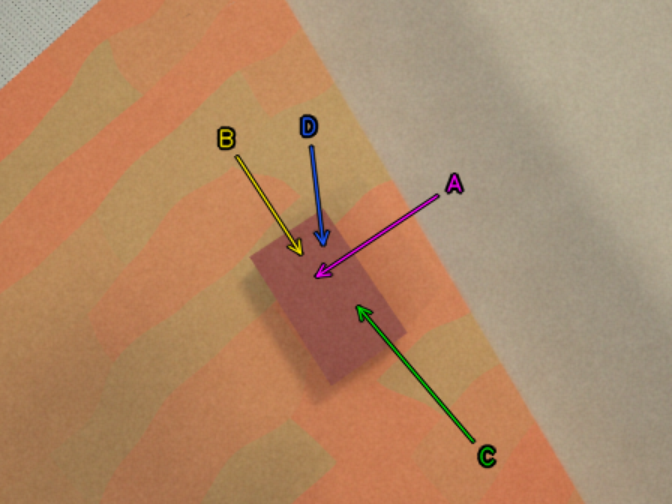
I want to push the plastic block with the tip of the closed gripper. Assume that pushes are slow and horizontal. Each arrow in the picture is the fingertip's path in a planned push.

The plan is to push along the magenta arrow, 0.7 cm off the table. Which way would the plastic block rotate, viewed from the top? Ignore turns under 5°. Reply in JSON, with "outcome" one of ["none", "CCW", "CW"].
{"outcome": "CCW"}
